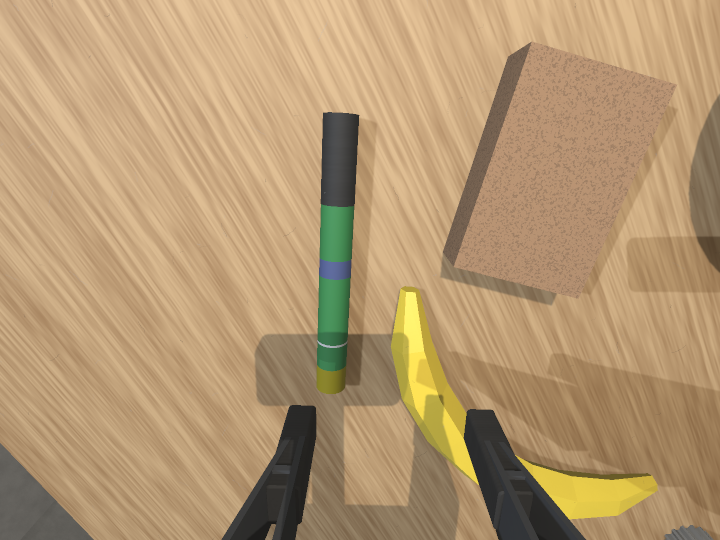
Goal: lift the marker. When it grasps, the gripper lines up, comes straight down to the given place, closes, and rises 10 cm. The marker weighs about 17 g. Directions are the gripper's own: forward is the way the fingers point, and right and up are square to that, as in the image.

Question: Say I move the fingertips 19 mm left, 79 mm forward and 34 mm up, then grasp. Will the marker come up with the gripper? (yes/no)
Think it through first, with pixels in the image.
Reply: Open fingertips: (295, 255) and (393, 257)
Their height above the table: 7 mm
Way in: clear.
The fingers overlap it by 9 mm from their tips.
Width at the pads: 15 mm
Once gripped, the pads press on it head-on.
Weight: about 17 g
Center of mass: (335, 263), 3 mm horizontally from the middle of where it's gripped
The pads can hold that.
Answer: yes

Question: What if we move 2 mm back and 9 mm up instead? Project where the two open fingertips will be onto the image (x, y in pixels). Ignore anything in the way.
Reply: (315, 401) and (469, 404)

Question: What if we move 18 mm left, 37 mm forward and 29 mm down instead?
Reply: (287, 419) and (397, 422)

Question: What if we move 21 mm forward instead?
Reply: (323, 384) and (451, 387)

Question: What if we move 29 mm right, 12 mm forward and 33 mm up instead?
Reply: (405, 315) and (553, 318)

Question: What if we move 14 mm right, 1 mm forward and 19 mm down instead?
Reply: (358, 466) and (499, 469)

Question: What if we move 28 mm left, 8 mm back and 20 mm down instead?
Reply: (228, 488) and (378, 491)

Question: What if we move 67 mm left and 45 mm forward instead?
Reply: (177, 349) and (288, 352)

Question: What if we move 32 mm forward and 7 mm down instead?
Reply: (326, 384) and (444, 386)
